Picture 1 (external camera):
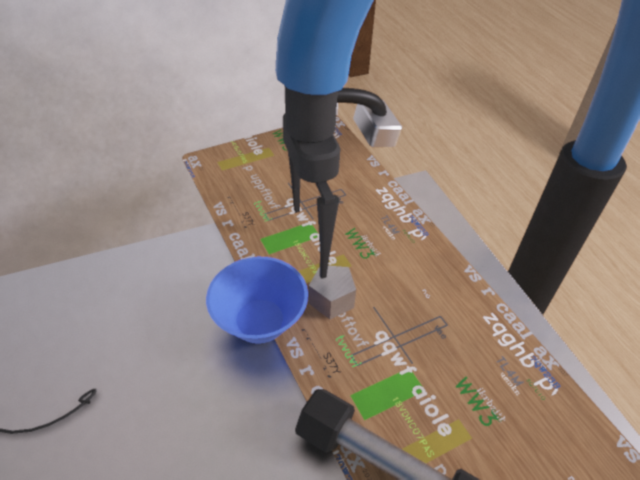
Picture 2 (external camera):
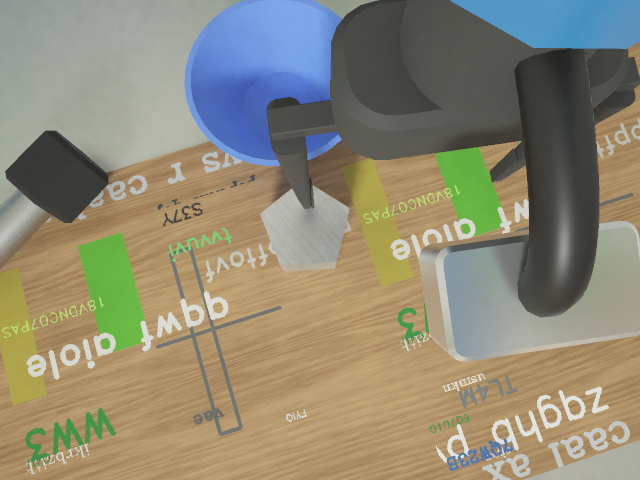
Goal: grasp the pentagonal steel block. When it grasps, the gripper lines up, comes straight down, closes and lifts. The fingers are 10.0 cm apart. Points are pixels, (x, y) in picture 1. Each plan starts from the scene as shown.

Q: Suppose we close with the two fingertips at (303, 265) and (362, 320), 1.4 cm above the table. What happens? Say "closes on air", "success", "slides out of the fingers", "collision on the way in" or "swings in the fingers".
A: success

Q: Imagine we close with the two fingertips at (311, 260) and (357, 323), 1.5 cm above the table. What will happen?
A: It's held firmly, and lifts cleanly.

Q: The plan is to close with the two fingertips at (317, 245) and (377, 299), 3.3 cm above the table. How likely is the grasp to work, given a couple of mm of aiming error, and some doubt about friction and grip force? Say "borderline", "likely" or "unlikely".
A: unlikely
